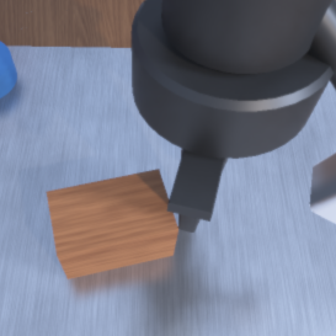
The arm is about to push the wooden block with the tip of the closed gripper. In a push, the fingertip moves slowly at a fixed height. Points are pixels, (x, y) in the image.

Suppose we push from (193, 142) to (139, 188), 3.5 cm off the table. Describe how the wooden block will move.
It slides along with almost no turn.
